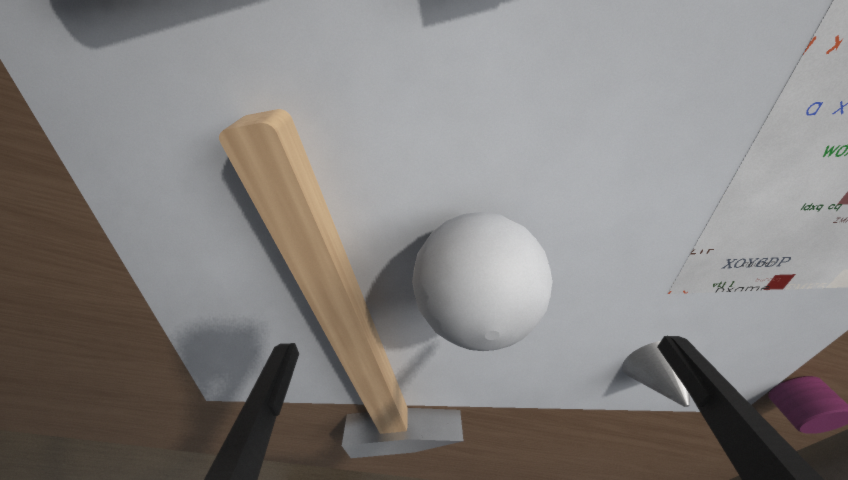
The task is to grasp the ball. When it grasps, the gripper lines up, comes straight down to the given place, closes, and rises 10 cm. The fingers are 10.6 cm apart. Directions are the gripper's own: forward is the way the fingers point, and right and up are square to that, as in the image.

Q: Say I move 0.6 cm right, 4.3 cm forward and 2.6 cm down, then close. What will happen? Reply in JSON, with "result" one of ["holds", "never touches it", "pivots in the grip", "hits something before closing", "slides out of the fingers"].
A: {"result": "holds"}
